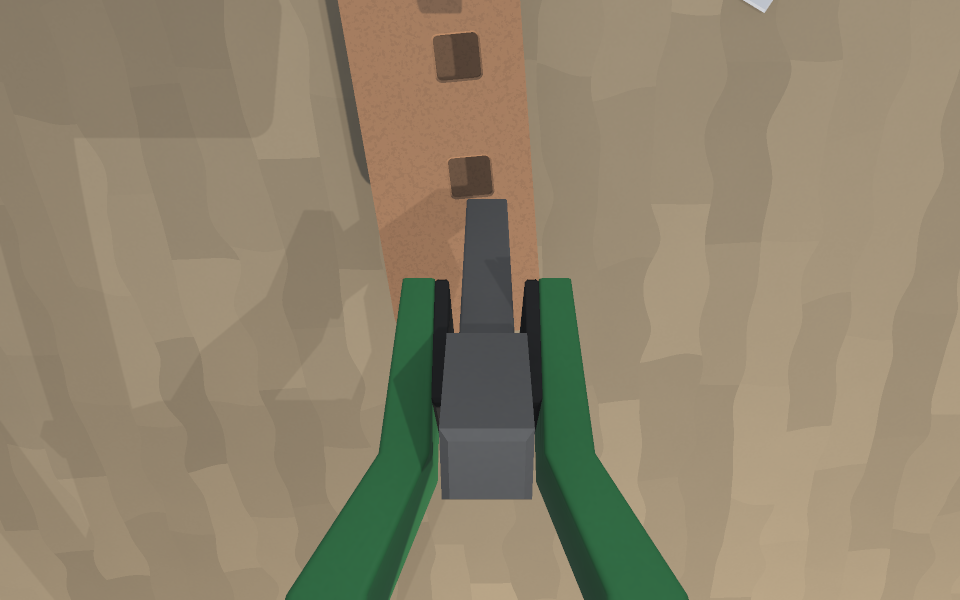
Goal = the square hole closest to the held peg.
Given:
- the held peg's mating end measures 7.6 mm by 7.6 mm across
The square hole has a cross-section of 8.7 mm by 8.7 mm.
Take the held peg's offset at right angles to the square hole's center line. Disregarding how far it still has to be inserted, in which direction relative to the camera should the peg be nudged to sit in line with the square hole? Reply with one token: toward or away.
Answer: toward
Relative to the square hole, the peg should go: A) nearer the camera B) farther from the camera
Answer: A
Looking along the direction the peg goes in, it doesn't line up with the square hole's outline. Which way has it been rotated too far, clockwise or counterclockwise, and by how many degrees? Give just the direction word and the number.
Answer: clockwise 5
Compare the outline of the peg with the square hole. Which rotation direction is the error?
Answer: Clockwise
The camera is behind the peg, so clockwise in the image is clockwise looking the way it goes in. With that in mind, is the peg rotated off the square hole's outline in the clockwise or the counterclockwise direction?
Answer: It's rotated off in the clockwise direction.
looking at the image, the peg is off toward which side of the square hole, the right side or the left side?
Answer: the right side
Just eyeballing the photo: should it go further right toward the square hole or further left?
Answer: It should go further left.
